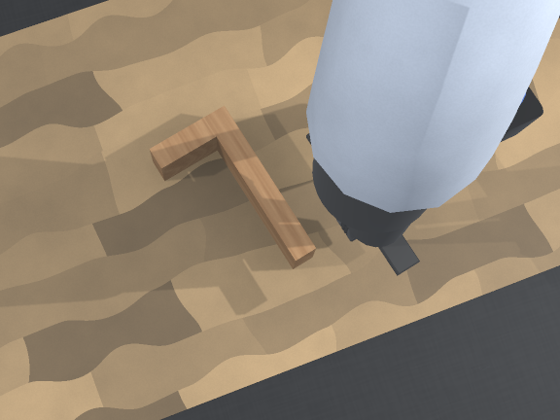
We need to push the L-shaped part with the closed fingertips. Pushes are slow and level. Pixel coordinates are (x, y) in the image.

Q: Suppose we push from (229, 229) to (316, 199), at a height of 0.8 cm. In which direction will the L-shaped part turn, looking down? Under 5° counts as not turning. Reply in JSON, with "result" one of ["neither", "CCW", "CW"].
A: {"result": "CCW"}
